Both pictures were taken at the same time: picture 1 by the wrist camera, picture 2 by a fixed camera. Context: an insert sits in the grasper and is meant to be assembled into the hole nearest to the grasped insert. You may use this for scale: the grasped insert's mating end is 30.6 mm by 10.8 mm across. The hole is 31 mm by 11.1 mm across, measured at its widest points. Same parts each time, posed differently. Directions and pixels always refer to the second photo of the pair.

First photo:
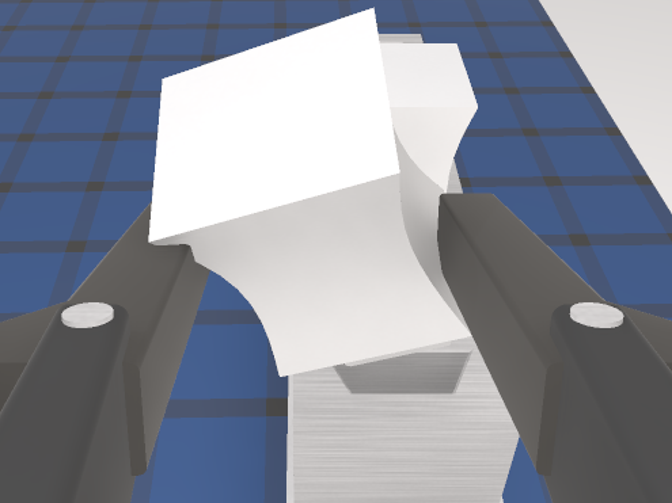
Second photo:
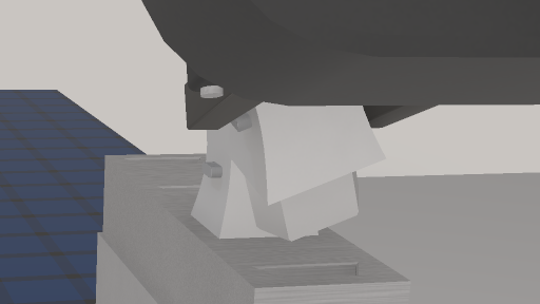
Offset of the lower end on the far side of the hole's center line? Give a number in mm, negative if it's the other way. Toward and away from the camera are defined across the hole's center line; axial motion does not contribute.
-4.4
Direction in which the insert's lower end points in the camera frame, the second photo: [0.25, 0.76, 0.60]

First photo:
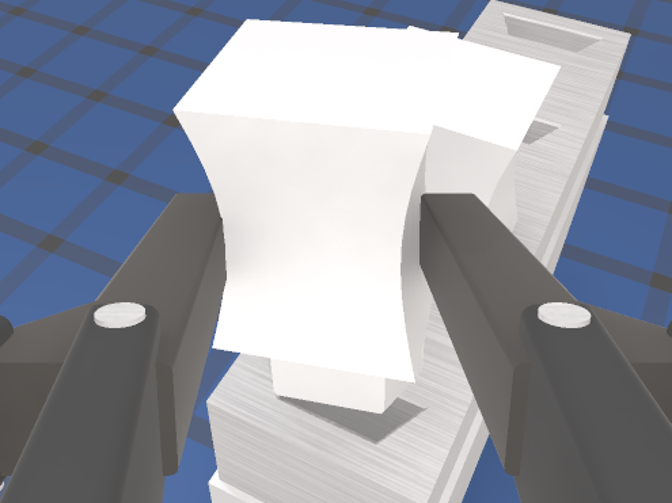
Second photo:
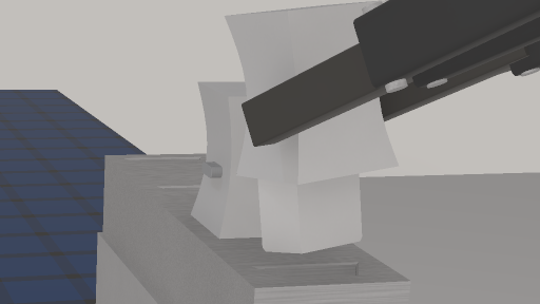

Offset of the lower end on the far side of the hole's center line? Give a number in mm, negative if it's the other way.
-2.2
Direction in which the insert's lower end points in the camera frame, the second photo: [0.10, 0.96, 0.25]

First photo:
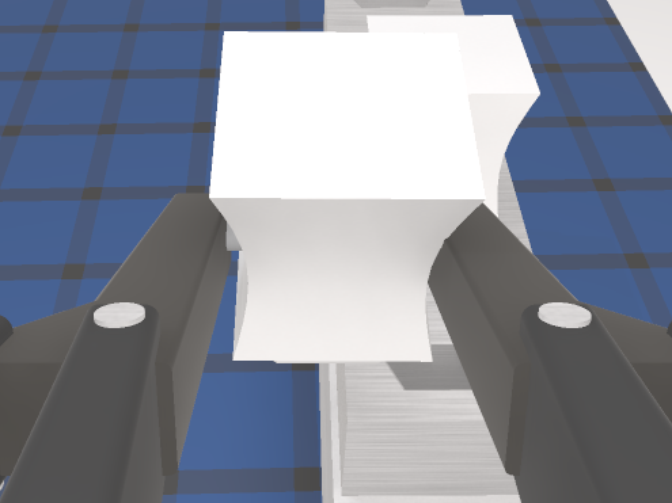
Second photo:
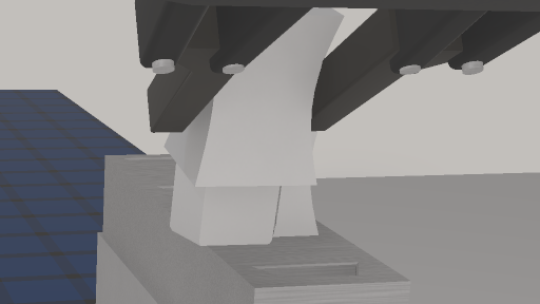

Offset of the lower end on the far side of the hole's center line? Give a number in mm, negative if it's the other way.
-11.1
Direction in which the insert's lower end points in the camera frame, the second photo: [-0.08, 0.89, 0.45]

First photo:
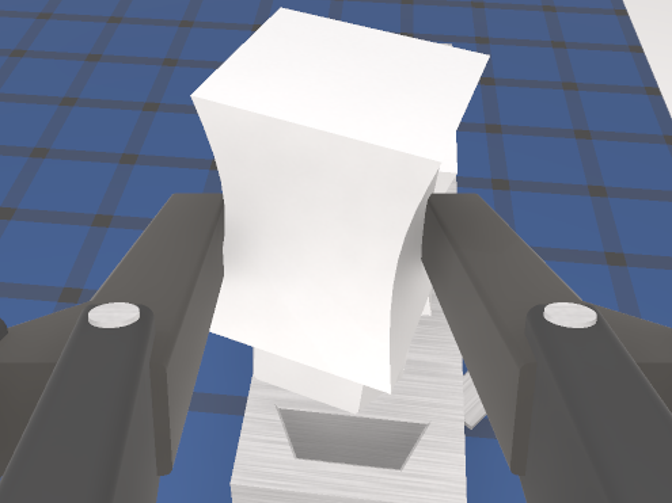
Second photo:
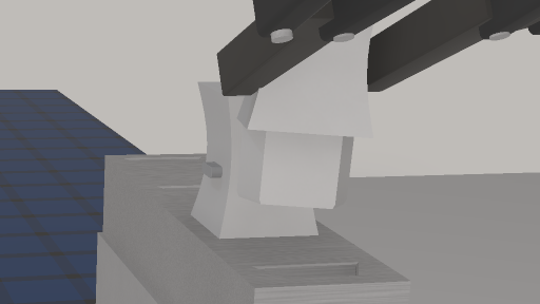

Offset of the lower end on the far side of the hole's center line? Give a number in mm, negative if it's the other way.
-2.8
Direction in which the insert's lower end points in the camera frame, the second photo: [-0.07, 0.97, 0.25]

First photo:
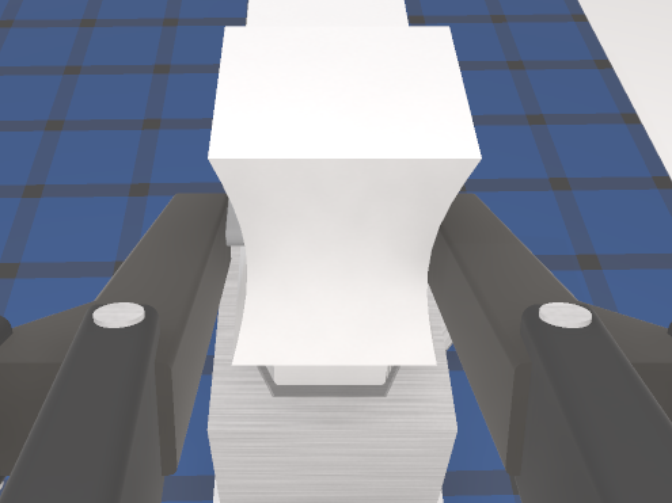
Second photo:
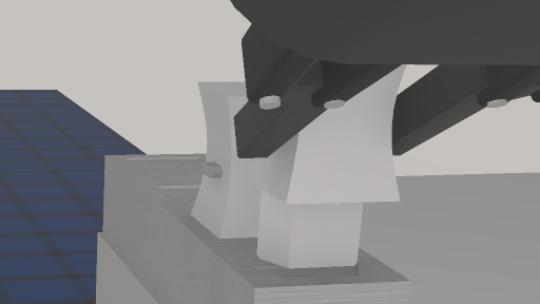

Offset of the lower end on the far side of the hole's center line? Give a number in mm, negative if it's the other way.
0.0
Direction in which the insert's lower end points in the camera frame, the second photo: [-0.04, 0.95, 0.32]
